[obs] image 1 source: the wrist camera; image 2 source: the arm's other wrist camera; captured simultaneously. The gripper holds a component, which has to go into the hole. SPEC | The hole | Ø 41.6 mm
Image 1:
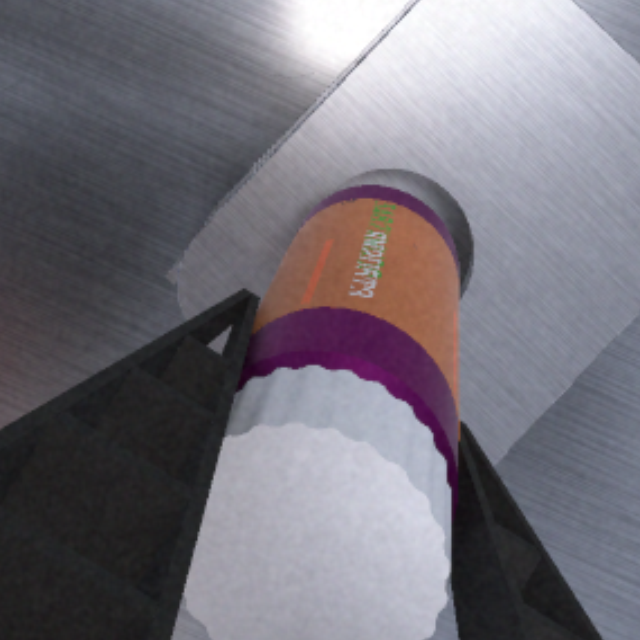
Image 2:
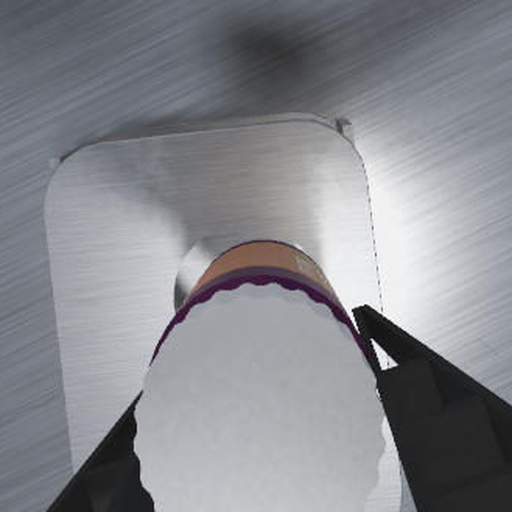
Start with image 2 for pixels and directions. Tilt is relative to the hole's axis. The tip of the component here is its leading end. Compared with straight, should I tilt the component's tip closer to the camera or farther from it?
Closer to the camera.

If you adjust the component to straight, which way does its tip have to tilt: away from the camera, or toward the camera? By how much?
Toward the camera, 11 degrees

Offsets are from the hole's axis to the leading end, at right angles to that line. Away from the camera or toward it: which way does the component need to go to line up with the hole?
away

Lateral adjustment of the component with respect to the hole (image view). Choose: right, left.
Left

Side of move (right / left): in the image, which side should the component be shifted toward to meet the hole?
Left

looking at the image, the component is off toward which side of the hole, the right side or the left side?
the right side
